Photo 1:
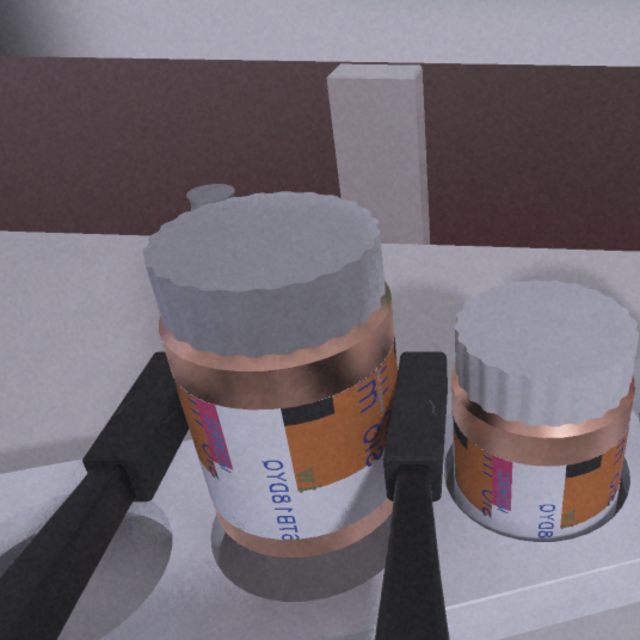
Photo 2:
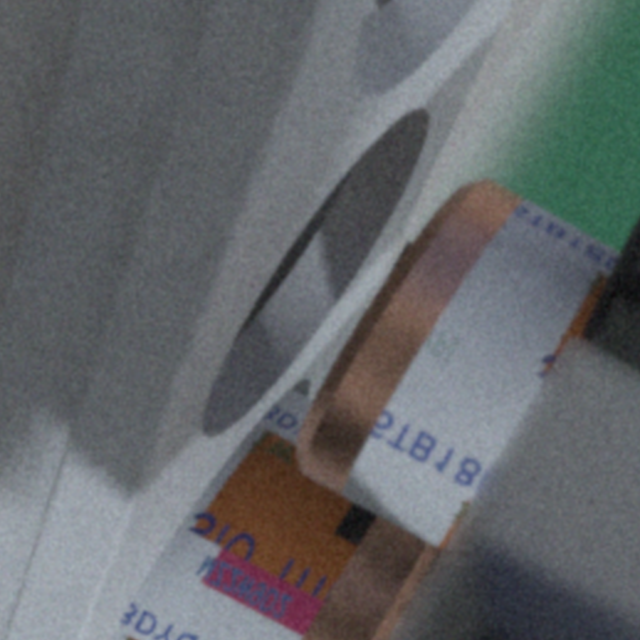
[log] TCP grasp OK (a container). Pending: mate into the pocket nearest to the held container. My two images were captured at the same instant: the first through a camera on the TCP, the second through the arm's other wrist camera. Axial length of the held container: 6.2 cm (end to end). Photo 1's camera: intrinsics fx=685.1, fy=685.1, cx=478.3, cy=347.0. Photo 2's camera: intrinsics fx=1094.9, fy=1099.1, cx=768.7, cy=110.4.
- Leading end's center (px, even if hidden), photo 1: (313, 487)
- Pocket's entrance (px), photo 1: (315, 514)
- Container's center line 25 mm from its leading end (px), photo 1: (297, 400)
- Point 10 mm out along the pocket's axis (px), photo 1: (309, 484)
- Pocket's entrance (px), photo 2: (326, 266)
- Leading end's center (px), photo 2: (388, 312)
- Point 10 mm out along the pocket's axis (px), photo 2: (396, 305)
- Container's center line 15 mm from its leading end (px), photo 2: (492, 370)
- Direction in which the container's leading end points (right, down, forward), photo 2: [-0.86, -0.51, -0.08]
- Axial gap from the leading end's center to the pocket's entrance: 9.6 mm
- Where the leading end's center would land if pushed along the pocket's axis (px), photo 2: (320, 274)
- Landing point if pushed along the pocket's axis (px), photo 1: (319, 516)
